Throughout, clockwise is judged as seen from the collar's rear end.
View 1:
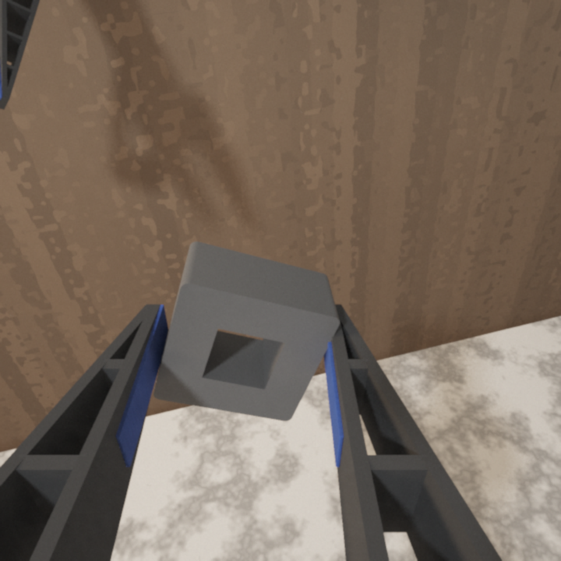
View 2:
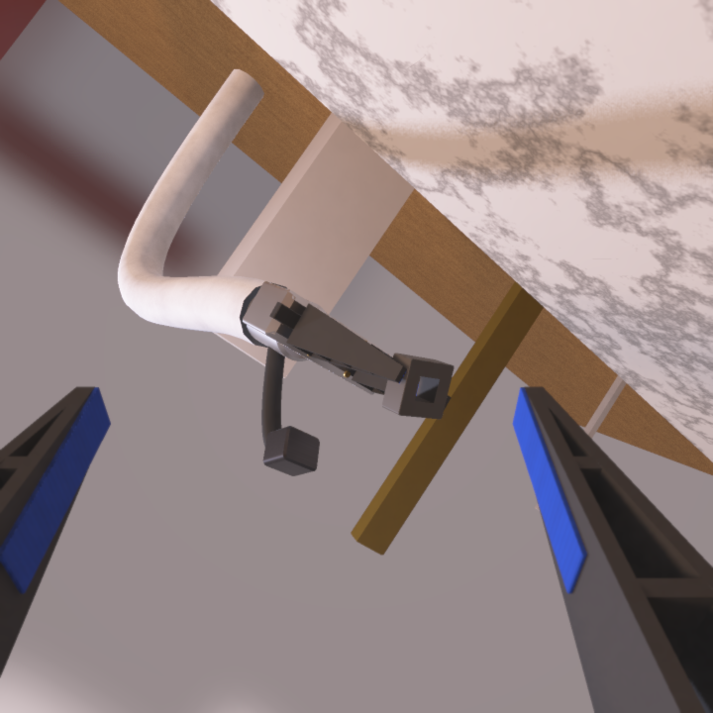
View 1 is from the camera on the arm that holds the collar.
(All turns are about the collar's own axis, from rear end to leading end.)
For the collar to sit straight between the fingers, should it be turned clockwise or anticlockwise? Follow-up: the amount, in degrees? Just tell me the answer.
18 deg anticlockwise

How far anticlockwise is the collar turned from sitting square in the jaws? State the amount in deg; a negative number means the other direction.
-18
